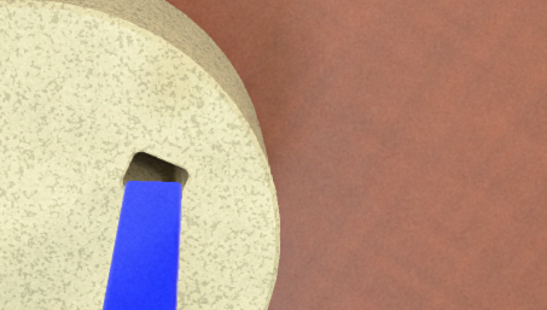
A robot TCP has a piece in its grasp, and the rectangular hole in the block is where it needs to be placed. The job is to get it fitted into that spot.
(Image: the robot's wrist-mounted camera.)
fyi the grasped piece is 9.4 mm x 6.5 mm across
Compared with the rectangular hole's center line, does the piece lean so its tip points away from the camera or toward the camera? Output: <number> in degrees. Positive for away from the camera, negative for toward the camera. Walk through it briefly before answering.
Tip at (153, 198)
30 mm back along its center line: (143, 283)
If it were straight, that would be at (151, 286)
The difference has a component of 2.6 px toward the camera
At about 6.47 px/mm, that's 2.6 / 6.47 = 0.4 mm
Its tail end leans asin(0.4 / 30) = 1° that way, so its tip points away from the camera
Final answer: 1
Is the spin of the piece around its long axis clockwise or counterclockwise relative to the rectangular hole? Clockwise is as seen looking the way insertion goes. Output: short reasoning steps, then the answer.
Across its tip, its midline runs from (125, 198) to (182, 199)
Matched to the rectangular hole, that would run from (127, 187) to (179, 210)
So it's rolled about 24° counterclockwise
Final answer: Counterclockwise
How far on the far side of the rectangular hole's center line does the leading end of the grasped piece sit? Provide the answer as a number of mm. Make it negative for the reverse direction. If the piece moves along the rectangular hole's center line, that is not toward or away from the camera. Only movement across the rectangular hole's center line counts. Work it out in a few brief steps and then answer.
Tip at (153, 198), rectangular hole at (155, 179)
Gap along the axis ≈ 14.2 mm
Pushed straight in, it lands at (154, 166)
Its miss has a component of 13.1 px toward the camera
Scale that way ≈ 5.21 px/mm
Offset = 13.1 / 5.21 = 2.5 mm
Final answer: -2.5
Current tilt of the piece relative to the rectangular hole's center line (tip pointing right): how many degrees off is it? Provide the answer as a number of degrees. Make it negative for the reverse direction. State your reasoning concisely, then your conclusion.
Tip at (153, 198)
30 mm back along its center line: (143, 283)
If it were straight, that would be at (151, 286)
The difference has a component of 7.3 px left
At about 7.23 px/mm, that's 7.3 / 7.23 = 1.0 mm
Its tail end leans asin(1.0 / 30) = 2° that way, so its tip points right
Final answer: 2
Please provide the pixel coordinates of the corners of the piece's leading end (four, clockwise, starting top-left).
(125, 180), (182, 181), (181, 217), (125, 216)
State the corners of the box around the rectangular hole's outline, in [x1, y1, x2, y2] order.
[119, 149, 191, 209]
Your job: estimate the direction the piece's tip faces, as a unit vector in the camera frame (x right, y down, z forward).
[0.07, -0.29, 0.95]
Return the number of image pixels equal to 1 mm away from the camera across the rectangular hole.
5.2
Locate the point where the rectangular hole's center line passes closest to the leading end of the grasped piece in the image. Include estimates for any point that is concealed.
(154, 212)
